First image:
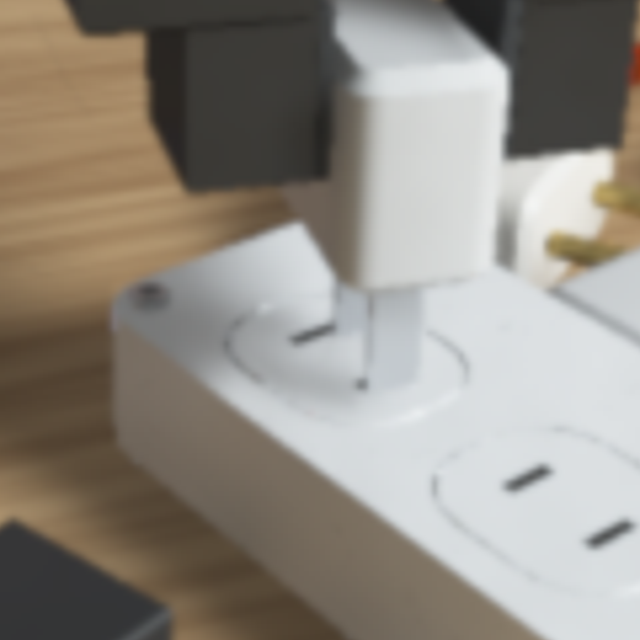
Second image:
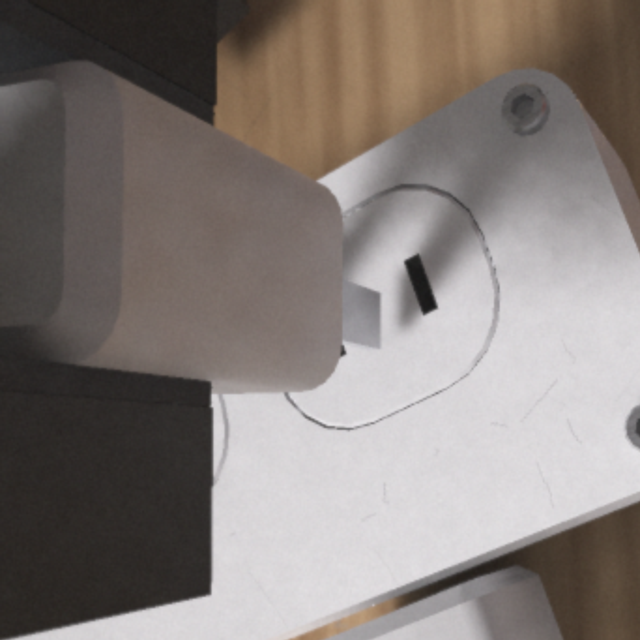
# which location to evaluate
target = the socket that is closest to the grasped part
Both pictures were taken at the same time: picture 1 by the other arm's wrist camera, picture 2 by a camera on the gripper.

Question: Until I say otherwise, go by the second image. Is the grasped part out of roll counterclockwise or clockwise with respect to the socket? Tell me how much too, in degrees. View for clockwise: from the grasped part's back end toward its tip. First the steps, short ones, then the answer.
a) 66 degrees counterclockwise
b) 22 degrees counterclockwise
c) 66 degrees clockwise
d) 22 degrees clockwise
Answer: Across its tip, its midline runs from [327, 352] to [328, 297]
Matched to the socket, that would run from [336, 349] to [319, 299]
So it's rolled about 22° clockwise
Answer: d
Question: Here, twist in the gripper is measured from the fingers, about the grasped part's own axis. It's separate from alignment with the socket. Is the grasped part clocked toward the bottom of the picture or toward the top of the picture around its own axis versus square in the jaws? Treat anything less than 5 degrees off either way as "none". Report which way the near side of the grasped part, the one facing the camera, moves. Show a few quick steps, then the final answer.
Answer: Across its tip, its midline runs from [327, 352] to [328, 297]
Square in the fingers, that would run from [327, 352] to [328, 297]
So it's rolled about 0°
Answer: none
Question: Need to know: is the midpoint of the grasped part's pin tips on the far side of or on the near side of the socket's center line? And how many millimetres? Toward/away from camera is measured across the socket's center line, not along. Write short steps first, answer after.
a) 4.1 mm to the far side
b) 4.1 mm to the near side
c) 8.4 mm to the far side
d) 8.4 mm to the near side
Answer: The second image: tip at [327, 324], socket at [374, 308]
The first image: tip at [374, 359], socket at [346, 355]
Let g be the gap along the axis, d the offset away from the second image's camera, and s the offset downward in the second image
s ≈ 3.3 mm
In the second image it looks 4.4 mm out along the axis: 0.55 g + 0.83 d - 0.03 s = 4.4
In the first image it looks -0.4 mm out along the axis: 0.85 g - 0.53 d + 0.01 s = -0.4
Solving: g = 2.0 mm, d = 4.1 mm
Answer: a
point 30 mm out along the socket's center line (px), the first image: [354, 134]
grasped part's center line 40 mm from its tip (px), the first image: [391, 52]
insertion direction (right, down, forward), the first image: [-0.05, 0.88, 0.47]
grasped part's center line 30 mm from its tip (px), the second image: [101, 265]
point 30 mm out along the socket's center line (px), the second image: [169, 239]
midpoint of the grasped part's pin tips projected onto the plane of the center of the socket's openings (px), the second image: [338, 327]
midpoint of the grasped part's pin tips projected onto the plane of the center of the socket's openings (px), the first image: [373, 373]
